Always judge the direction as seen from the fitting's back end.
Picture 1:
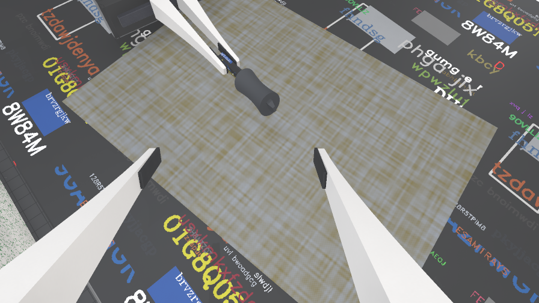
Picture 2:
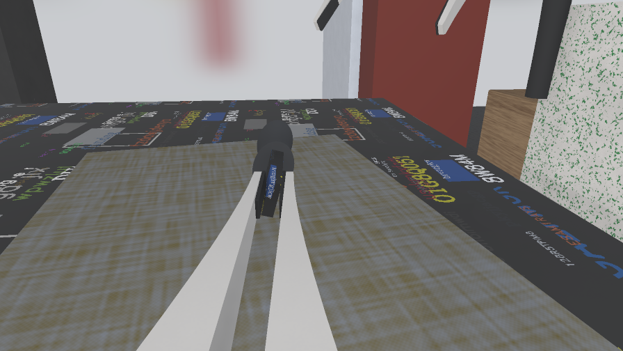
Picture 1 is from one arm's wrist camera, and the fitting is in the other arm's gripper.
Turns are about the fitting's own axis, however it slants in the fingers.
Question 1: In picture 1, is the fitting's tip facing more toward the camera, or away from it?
toward

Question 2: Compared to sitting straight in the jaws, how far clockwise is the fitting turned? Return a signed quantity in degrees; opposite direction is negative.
15

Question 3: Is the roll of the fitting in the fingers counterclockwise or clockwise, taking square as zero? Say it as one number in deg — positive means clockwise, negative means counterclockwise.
15
